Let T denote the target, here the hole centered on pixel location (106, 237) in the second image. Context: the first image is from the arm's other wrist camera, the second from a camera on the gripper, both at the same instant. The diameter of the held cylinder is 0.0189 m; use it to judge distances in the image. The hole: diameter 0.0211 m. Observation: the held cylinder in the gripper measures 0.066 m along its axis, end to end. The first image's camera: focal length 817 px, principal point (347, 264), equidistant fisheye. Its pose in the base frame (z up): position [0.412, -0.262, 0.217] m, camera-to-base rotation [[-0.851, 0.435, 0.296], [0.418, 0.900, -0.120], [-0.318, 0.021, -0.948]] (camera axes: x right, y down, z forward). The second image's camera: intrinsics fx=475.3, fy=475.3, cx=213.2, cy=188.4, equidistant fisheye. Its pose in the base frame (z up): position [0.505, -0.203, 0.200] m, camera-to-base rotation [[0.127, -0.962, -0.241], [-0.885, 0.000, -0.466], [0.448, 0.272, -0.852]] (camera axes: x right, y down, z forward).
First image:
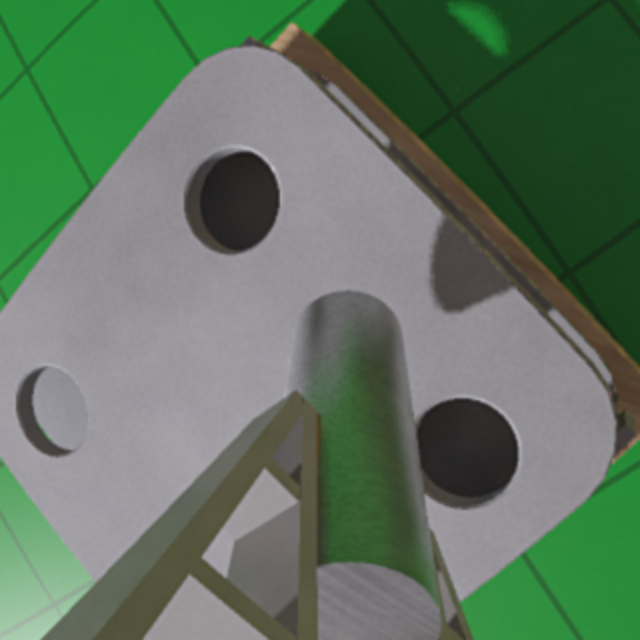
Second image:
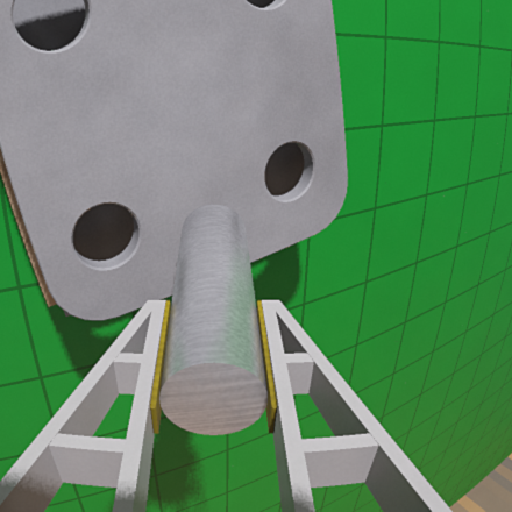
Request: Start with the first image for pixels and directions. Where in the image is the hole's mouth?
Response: (462, 453)

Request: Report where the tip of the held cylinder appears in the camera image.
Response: (347, 341)

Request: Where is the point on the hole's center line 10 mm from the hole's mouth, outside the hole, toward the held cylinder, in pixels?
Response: (452, 467)

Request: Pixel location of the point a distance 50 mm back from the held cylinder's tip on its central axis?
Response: (347, 529)

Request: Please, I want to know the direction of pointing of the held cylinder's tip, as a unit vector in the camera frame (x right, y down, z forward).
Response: [0.00, -0.36, 0.93]

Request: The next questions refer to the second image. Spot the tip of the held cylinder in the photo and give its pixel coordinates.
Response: (213, 233)

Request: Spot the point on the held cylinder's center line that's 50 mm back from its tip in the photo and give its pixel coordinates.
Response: (213, 343)

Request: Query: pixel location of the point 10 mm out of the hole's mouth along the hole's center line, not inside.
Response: (115, 249)

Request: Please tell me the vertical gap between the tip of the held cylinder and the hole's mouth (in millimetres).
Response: 15 mm

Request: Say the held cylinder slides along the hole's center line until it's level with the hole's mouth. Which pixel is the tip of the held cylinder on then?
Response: (192, 216)

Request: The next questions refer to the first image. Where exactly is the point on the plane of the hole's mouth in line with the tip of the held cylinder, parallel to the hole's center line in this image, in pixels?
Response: (373, 332)

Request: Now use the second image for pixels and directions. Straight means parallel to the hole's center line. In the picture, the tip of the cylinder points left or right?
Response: right

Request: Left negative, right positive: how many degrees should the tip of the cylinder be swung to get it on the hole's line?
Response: -27°

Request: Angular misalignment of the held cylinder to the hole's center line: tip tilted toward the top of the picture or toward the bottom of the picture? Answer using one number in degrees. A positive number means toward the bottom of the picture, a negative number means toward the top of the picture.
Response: -3

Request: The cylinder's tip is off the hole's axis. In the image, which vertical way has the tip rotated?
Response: Up

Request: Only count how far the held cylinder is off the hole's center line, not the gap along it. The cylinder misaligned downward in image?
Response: No

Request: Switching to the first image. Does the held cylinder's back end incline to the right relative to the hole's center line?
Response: yes

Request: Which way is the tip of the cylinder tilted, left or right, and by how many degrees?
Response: Left, 17 degrees
